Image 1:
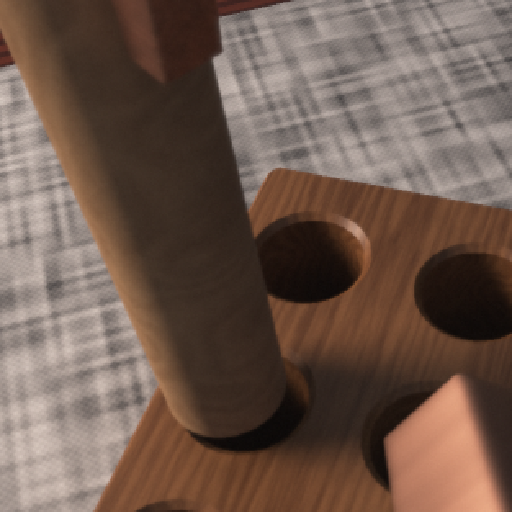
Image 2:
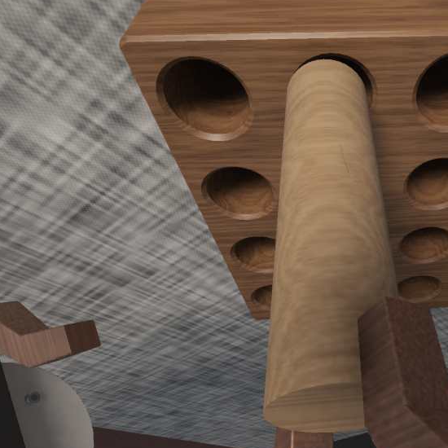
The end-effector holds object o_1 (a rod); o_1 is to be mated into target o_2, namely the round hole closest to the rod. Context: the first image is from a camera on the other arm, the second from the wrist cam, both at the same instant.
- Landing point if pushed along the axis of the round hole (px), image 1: (231, 399)
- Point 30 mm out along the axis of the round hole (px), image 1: (226, 323)
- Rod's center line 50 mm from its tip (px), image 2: (331, 188)
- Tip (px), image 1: (226, 385)
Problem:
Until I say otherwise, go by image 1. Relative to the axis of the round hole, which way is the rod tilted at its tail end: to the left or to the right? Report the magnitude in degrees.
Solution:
Left, 0.8°
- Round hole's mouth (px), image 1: (247, 395)
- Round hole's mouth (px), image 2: (333, 98)
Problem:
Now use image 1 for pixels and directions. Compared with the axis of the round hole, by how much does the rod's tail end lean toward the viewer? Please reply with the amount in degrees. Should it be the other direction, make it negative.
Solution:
-1.4
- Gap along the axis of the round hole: 6 mm
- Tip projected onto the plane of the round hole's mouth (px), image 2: (327, 90)
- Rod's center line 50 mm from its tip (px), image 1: (179, 245)
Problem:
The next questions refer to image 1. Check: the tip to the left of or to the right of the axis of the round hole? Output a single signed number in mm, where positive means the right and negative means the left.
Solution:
-4
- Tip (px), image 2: (327, 99)
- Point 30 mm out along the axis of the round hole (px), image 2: (336, 146)
